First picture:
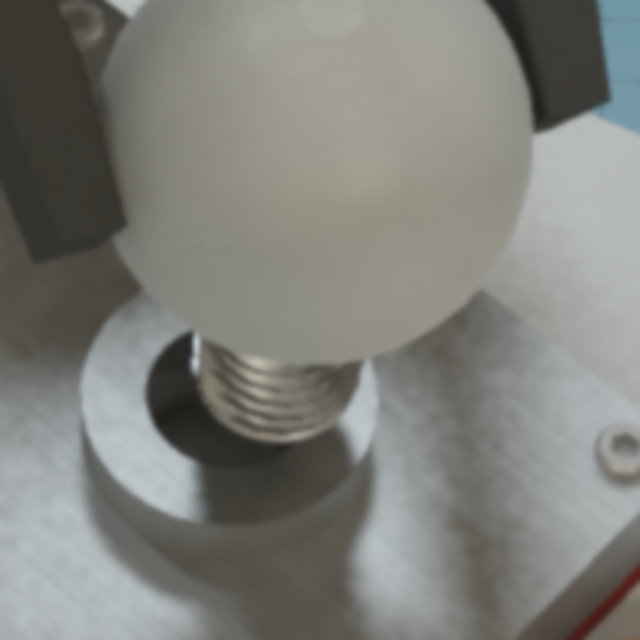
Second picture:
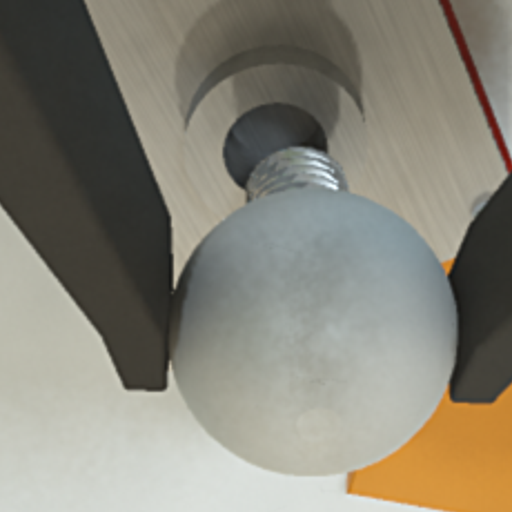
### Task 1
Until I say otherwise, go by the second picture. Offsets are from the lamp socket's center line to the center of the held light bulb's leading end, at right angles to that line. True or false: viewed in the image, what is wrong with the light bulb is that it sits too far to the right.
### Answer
True

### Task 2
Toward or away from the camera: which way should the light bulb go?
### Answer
Toward the camera

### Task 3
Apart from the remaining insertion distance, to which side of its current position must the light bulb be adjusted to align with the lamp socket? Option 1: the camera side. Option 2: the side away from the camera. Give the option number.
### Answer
1
